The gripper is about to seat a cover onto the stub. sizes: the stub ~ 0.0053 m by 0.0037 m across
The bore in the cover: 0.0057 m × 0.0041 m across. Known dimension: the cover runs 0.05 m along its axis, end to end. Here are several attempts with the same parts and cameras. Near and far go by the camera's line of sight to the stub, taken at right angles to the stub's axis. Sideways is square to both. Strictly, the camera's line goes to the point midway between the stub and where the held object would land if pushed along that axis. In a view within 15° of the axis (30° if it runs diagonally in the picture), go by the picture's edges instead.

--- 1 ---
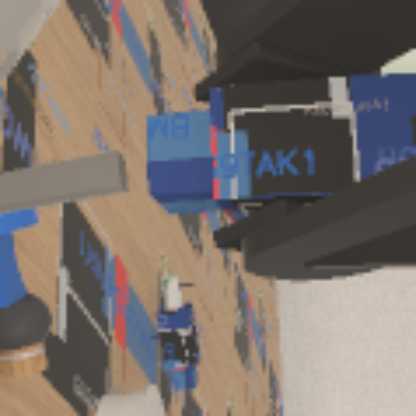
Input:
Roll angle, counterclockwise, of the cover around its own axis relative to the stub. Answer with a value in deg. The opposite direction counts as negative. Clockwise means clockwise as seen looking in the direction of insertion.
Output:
0
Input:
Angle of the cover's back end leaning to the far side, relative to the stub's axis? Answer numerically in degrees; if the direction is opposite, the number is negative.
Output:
-5
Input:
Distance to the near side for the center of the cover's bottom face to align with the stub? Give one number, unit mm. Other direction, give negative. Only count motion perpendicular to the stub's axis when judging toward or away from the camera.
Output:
2.5
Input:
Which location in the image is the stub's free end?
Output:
[123, 171]
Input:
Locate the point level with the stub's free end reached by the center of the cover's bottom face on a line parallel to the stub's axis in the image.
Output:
[127, 170]

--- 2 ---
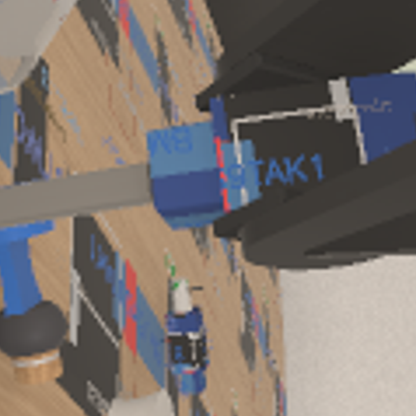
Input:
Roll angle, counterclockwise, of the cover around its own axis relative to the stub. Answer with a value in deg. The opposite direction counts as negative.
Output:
0
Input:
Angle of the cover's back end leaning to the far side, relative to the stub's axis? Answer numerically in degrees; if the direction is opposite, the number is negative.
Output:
0
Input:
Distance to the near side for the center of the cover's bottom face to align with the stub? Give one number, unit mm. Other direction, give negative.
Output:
0.0
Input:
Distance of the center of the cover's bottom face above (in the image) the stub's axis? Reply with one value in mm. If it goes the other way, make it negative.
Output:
0.0
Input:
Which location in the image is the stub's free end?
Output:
[151, 182]
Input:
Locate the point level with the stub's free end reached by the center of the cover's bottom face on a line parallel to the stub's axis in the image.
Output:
[151, 182]
